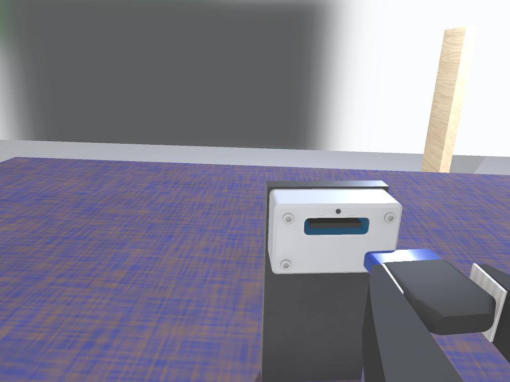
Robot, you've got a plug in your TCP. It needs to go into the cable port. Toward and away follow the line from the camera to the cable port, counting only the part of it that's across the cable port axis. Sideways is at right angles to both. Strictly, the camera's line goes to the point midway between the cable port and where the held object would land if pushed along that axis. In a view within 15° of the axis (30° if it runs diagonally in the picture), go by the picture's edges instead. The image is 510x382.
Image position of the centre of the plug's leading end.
(397, 258)

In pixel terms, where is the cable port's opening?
(336, 226)

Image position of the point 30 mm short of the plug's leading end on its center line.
(446, 306)

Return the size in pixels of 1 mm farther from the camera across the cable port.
2.2

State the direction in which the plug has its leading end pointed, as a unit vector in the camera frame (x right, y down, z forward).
[-0.13, -0.31, 0.94]

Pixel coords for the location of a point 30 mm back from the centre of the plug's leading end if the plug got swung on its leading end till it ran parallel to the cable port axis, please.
(439, 308)

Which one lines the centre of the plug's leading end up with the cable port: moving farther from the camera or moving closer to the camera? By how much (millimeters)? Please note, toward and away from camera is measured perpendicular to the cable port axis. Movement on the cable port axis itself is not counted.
closer, 16.9 mm

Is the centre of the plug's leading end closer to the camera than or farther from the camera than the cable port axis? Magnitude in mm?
farther, 16.9 mm

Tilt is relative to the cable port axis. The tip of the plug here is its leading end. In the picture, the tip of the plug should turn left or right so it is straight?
right

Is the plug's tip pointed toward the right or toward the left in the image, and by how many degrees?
Toward the left, 4°

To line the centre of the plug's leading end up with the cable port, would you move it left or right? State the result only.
left

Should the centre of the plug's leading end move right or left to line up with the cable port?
left
